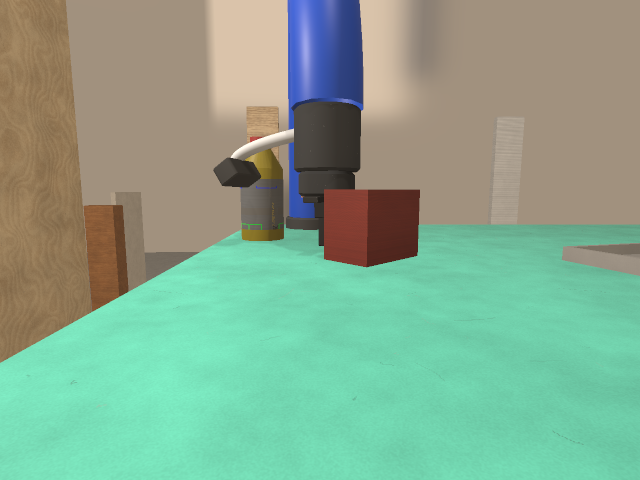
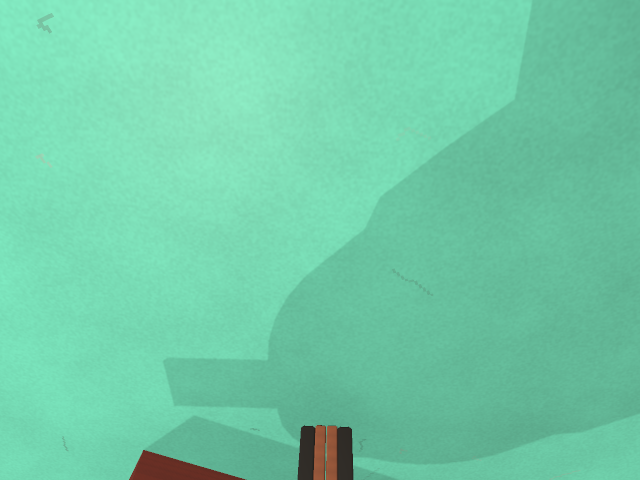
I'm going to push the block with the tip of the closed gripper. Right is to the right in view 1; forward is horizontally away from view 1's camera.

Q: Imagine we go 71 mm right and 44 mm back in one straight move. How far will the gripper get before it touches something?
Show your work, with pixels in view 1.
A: Path of the gripper's tip: (326, 245) to (399, 252)
Height above the table: 6 mm to 6 mm
After 3 mm, the body of the gripper hits the block at (349, 193).
Answer: About 3 mm
